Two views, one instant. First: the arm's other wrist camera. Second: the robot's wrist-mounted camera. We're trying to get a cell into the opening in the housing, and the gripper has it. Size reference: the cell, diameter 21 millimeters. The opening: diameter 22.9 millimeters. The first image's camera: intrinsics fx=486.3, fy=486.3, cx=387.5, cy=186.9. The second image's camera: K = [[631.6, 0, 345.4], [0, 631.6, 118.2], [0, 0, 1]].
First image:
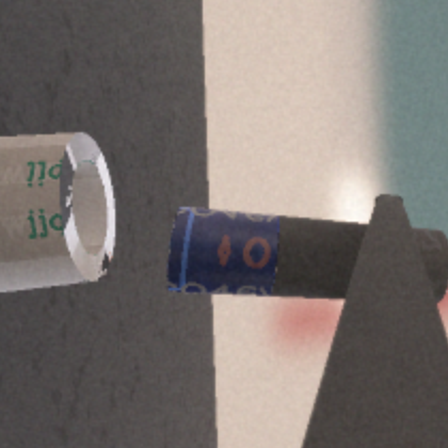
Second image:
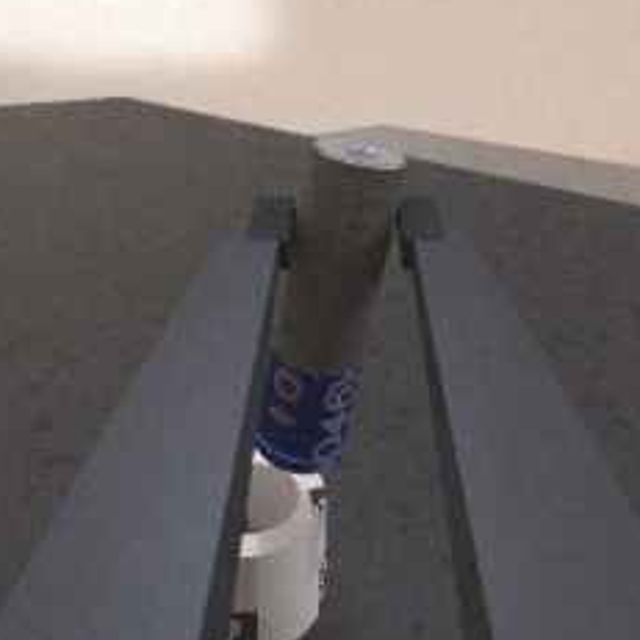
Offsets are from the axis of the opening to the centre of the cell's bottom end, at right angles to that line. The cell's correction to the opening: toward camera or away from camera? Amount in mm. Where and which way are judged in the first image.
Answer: Toward camera, 2 mm.

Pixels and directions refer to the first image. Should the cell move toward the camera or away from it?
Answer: toward

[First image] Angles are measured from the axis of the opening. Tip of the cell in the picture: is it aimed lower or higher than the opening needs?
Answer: higher

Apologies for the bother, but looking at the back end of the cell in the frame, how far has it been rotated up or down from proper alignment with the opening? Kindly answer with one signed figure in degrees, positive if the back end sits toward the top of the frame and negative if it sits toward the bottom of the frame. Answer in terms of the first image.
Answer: -11°

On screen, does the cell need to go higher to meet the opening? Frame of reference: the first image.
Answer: Yes

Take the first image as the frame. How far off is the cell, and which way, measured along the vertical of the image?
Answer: 12 mm toward the bottom

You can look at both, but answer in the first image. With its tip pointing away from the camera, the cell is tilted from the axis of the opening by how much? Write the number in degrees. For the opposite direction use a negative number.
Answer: -3

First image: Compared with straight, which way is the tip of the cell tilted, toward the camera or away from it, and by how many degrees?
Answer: Toward the camera, 3°
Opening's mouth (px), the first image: (91, 206)
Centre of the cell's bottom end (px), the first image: (174, 248)
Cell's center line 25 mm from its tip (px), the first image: (277, 255)
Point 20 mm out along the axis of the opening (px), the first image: (181, 198)
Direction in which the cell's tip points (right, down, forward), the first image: [-0.95, -0.11, -0.28]
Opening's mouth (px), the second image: (252, 496)
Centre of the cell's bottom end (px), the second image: (298, 441)
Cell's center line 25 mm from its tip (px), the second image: (319, 343)
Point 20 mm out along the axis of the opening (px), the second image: (250, 419)
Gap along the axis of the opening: 17 mm
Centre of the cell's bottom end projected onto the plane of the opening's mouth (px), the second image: (299, 508)
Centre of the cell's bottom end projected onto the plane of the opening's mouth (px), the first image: (97, 257)

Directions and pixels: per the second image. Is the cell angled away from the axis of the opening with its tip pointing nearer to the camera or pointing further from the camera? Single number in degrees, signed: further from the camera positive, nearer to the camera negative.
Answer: 3

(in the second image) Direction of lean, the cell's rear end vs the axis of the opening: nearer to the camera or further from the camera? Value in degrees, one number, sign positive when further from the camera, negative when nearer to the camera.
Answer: -3

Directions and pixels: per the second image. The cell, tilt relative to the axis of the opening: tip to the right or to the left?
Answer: Left
